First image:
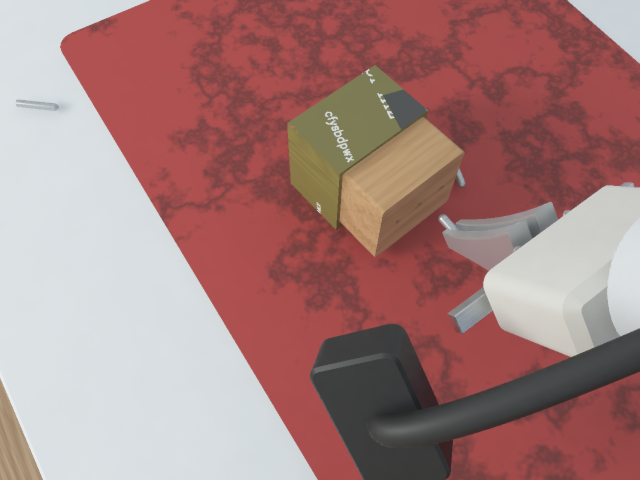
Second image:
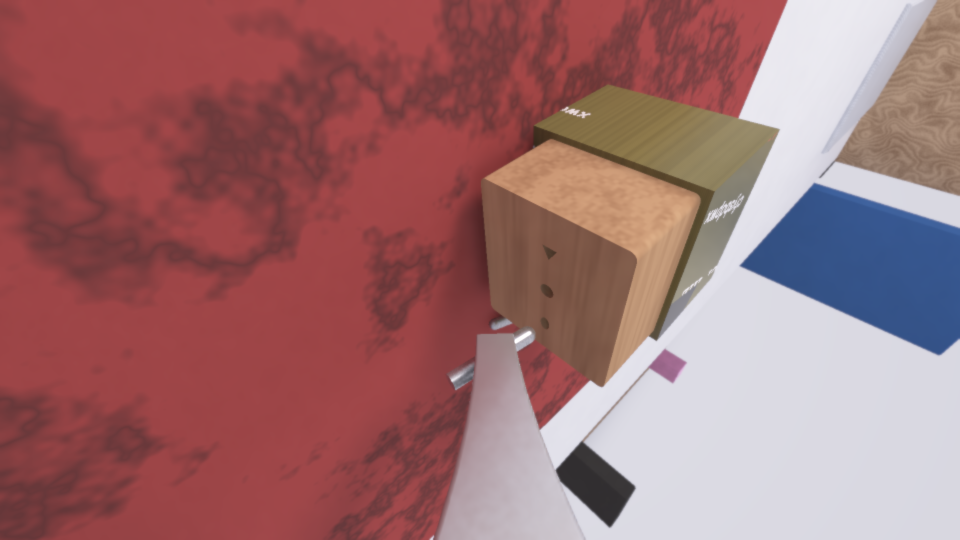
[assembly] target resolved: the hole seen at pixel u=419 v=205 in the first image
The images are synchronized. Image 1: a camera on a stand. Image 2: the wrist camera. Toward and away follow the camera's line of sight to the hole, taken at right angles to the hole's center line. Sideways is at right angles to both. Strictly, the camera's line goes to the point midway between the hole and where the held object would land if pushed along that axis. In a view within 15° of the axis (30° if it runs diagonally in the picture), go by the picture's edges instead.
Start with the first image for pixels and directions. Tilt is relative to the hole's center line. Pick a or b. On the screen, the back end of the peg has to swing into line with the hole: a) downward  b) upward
b
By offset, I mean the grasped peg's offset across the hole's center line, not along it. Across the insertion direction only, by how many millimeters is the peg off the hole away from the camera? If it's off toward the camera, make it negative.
-6 mm
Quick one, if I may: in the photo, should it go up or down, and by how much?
Down, 4 mm
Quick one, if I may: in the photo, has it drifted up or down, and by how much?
Up, 4 mm
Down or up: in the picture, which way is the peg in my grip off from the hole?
up
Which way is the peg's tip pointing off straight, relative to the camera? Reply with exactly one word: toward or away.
toward
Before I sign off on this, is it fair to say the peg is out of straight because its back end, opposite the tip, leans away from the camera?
Yes
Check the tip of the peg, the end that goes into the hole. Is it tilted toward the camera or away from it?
Toward the camera
